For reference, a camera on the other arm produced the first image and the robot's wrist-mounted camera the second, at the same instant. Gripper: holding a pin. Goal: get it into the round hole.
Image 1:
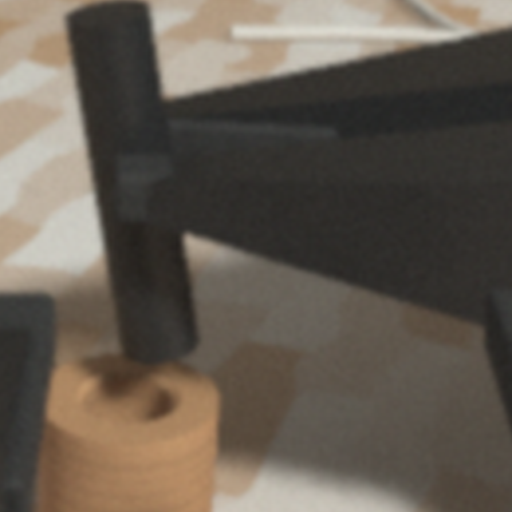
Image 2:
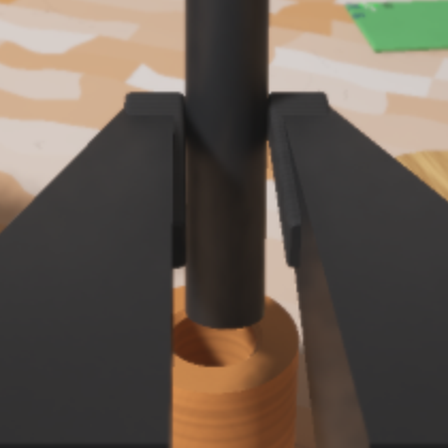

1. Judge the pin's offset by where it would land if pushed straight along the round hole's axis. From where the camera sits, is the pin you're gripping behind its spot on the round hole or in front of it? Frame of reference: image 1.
Behind
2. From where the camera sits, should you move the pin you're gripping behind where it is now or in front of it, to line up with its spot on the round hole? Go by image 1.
In front
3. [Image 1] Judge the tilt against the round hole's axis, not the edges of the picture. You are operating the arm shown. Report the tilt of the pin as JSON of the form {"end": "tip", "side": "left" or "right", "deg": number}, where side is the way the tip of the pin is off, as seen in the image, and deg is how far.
{"end": "tip", "side": "right", "deg": 10}
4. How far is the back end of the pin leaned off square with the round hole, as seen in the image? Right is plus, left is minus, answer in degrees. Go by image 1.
-10°
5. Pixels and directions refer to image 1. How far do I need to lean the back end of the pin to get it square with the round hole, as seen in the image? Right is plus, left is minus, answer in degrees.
10°
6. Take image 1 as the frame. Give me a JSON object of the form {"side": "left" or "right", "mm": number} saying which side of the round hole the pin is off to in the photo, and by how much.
{"side": "right", "mm": 5}
